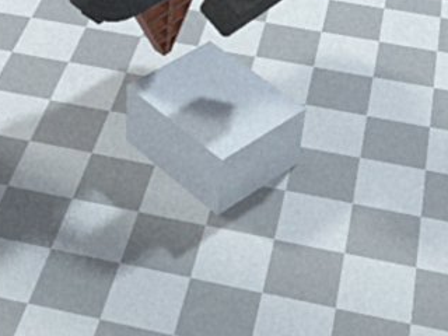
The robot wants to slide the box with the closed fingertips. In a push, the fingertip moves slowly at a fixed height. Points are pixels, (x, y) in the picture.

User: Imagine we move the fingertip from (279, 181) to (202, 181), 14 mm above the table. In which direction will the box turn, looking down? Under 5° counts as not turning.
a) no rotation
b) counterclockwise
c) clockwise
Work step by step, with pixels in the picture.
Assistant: In the picture, it goes mostly left.
The center of mass is at (213, 124). Projected to the push's height, it's at (212, 134).
The push's line passes below the center of mass.
Pushing left, below the center of mass, turns it clockwise.
Answer: c
